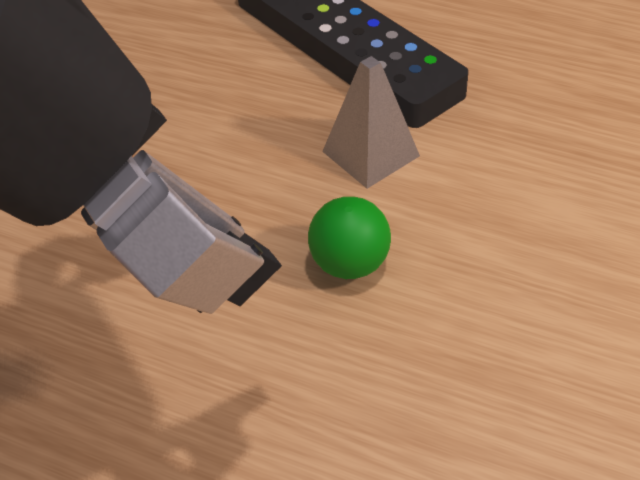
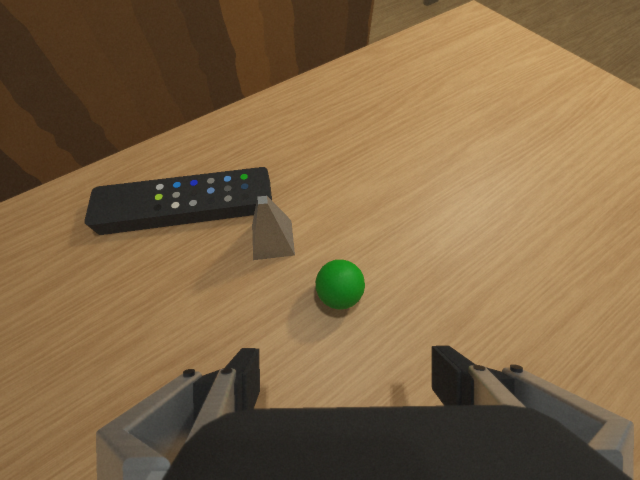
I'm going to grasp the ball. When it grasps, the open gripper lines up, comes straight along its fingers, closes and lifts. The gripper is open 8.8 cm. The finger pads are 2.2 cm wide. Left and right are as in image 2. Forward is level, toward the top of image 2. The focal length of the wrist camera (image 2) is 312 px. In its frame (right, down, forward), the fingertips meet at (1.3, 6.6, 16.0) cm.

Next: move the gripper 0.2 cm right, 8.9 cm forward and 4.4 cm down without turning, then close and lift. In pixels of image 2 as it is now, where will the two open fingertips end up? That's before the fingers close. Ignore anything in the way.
(282, 252) and (396, 251)

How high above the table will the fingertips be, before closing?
3.9 cm

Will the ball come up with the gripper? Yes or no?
No
